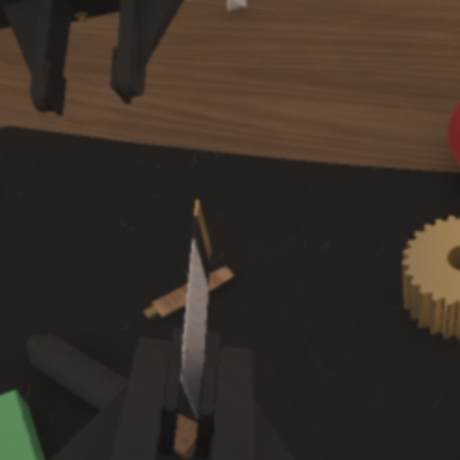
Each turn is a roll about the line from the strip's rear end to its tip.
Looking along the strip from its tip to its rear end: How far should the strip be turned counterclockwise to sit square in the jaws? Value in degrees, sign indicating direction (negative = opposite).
15
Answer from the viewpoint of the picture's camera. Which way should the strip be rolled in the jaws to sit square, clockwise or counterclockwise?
clockwise
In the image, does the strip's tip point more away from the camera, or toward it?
away
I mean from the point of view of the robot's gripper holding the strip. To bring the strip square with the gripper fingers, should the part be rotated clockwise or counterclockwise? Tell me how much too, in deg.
15 degrees clockwise
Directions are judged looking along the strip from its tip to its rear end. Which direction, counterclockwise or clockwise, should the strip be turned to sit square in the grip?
counterclockwise
